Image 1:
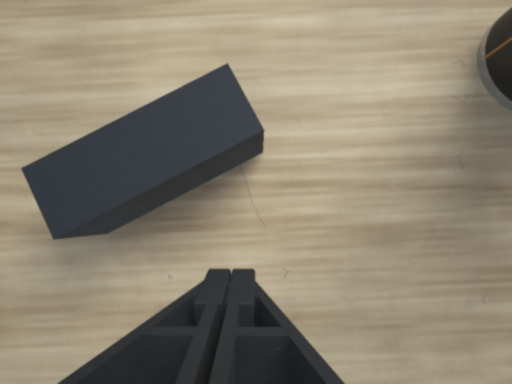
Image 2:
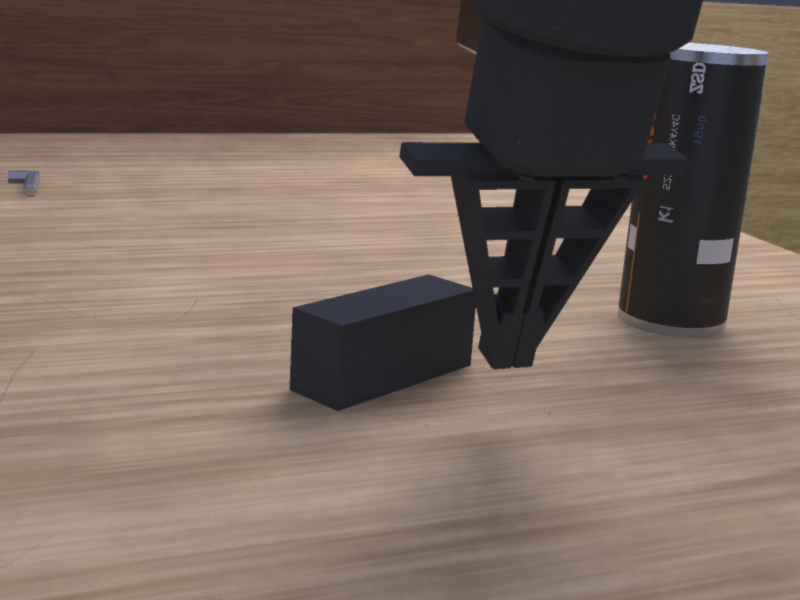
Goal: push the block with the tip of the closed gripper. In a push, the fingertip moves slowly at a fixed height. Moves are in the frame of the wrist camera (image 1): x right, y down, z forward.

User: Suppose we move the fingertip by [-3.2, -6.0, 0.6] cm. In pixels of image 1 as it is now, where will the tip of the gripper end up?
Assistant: [149, 124]

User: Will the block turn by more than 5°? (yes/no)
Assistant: yes
